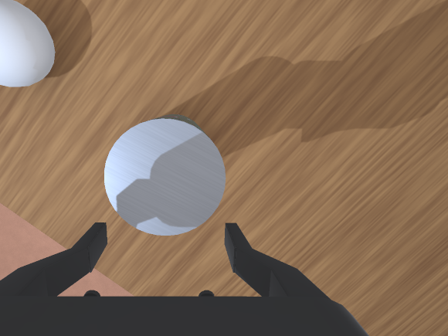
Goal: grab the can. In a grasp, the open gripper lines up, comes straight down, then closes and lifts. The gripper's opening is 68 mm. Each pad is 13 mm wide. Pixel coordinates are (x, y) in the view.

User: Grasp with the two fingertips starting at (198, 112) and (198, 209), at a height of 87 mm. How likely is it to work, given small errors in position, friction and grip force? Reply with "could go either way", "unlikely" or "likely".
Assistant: could go either way
